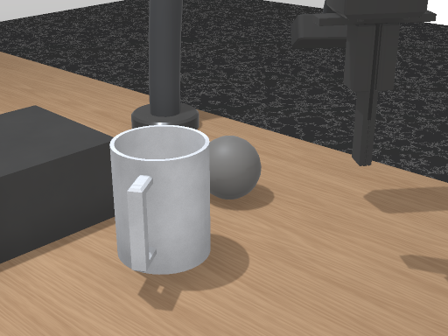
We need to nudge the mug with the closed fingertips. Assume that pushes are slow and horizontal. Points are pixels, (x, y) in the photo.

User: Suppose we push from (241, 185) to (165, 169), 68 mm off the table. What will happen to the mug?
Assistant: It slides, and turns counterclockwise by about 40° (seen from above).
